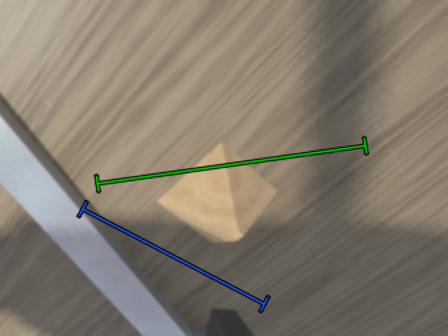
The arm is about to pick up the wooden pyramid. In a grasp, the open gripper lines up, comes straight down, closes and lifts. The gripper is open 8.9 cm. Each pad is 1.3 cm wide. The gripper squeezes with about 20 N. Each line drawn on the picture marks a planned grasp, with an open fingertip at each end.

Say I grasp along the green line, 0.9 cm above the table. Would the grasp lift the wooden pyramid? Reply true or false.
false
